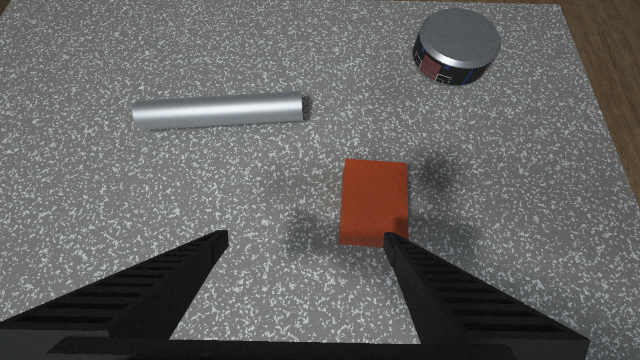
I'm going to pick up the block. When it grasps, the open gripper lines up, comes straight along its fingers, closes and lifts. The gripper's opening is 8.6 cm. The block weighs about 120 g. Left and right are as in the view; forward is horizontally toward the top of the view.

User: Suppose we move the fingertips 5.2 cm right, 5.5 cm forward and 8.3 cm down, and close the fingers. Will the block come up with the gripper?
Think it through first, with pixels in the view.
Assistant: Open fingertips: [322, 193] and [418, 195]
Their height above the table: 1.4 cm
Way in: clear.
The fingers overlap it by 3.9 cm from their tips.
Width at the pads: 5.1 cm
Once gripped, the pads press on it head-on.
Weight: about 120 g
Center of mass: [370, 204]
The pads can hold that.
Answer: Yes.
